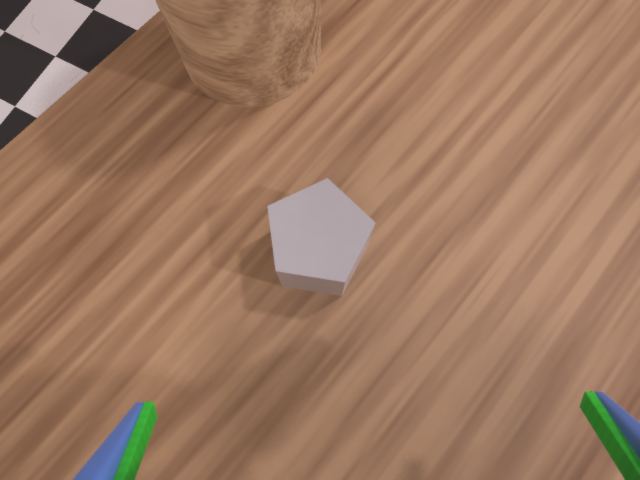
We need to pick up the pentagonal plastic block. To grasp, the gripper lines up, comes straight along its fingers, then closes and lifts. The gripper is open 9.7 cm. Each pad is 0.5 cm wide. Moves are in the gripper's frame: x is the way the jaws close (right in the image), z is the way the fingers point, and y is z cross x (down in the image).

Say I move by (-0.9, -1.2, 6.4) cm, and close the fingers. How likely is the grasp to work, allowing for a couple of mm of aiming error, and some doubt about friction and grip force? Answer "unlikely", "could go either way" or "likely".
could go either way

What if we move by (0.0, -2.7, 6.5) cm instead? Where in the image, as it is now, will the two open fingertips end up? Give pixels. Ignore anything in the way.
(200, 190) and (500, 183)

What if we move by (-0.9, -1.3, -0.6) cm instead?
(93, 384) and (567, 373)

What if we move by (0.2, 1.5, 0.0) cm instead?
(178, 452) and (576, 442)
